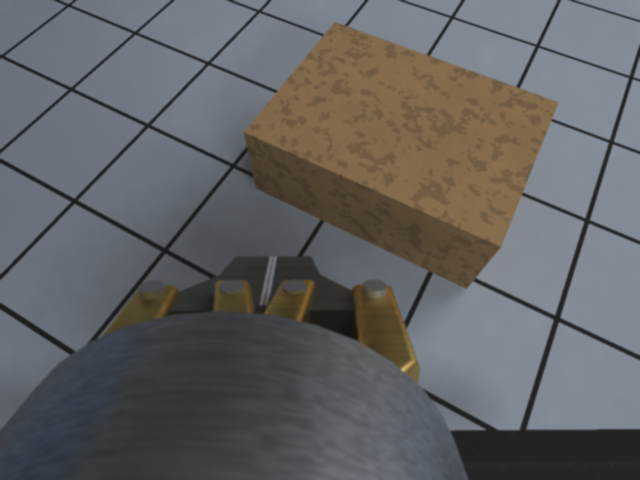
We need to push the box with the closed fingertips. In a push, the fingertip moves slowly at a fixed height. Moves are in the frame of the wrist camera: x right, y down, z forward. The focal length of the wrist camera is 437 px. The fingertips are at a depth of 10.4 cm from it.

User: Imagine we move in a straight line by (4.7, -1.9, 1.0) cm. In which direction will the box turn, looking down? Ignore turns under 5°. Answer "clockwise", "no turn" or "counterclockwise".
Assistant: counterclockwise

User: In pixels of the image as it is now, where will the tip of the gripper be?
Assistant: (456, 215)

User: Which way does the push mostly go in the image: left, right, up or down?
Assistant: right

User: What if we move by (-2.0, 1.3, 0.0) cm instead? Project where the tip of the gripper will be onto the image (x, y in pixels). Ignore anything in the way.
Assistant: (192, 347)

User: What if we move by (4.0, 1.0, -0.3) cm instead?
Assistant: (445, 333)

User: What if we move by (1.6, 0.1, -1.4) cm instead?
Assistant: (345, 302)
